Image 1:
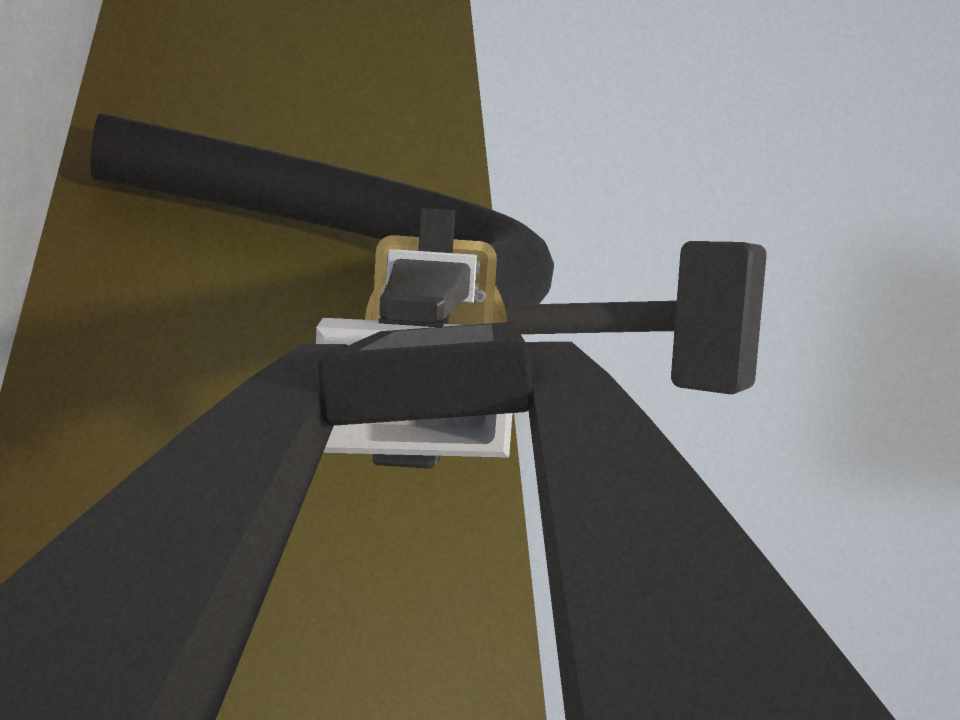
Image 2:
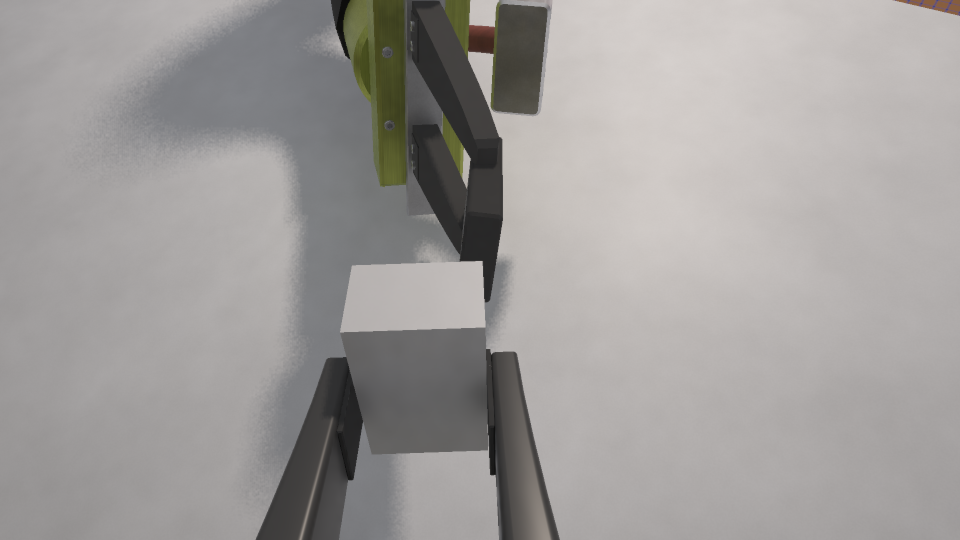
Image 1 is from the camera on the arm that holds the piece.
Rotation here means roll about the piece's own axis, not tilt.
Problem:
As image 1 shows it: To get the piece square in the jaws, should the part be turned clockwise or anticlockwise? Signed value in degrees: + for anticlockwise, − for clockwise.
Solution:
-3
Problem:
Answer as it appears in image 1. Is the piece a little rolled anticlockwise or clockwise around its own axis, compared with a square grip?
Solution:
anticlockwise
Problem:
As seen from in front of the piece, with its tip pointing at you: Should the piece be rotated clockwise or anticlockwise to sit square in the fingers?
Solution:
anticlockwise
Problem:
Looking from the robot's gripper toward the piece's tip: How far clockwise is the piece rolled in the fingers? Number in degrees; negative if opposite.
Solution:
-3
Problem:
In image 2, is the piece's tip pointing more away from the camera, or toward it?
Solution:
toward
